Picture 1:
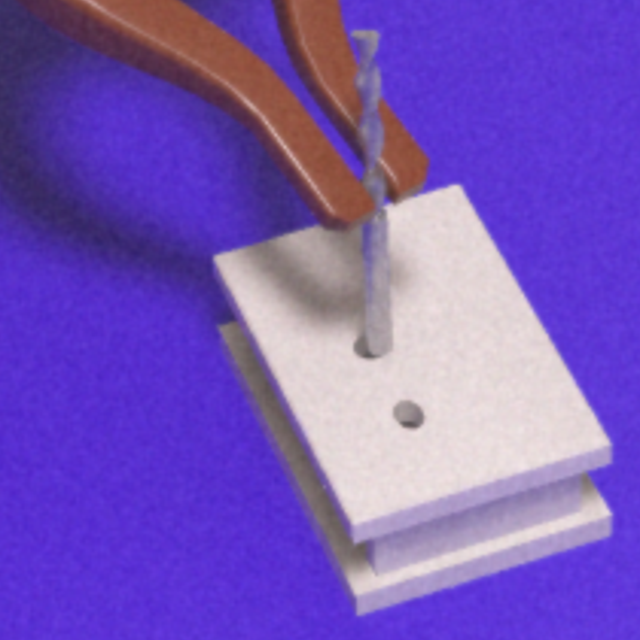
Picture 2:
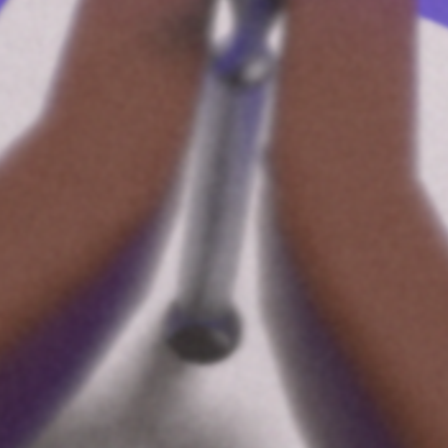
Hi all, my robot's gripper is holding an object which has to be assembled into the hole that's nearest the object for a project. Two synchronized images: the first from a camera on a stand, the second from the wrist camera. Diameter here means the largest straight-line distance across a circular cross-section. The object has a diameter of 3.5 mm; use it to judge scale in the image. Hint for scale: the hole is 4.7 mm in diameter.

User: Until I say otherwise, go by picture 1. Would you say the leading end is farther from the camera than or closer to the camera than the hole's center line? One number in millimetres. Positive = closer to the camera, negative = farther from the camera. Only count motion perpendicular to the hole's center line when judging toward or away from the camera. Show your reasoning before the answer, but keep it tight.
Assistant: Picture 1: leading end at (380, 348), hole at (370, 345)
Picture 2: leading end at (204, 297), hole at (203, 327)
Let g be the gap along the axis, d the offset away from picture 1's camera, and s the offset to the right in picture 1
s ≈ 1.2 mm
In picture 1 it looks -0.4 mm out along the axis: 0.69 g + 0.72 d = -0.4
In picture 2 it looks 1.7 mm out along the axis: 0.47 g - 0.72 d + 0.51 s = 1.7
Solving: g = 0.6 mm, d = -1.1 mm
So: 1.1

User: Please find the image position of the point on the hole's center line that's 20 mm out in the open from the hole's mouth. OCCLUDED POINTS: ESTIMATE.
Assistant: (365, 236)

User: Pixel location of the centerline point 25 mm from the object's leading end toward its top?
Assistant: (373, 211)

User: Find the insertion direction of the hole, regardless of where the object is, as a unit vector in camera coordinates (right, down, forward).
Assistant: [0.03, 0.74, 0.67]

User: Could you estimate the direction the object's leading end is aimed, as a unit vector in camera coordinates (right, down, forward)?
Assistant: [0.03, 0.75, 0.67]

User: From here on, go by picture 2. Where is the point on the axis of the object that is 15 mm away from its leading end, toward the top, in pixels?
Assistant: (225, 163)

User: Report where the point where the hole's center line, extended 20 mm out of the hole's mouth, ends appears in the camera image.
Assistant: (233, 145)

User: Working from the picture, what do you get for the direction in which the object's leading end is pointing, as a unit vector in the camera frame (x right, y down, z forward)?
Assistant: [-0.11, 0.66, 0.74]

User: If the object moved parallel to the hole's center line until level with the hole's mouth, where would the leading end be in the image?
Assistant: (203, 302)

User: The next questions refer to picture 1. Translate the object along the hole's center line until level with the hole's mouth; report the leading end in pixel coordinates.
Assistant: (380, 351)
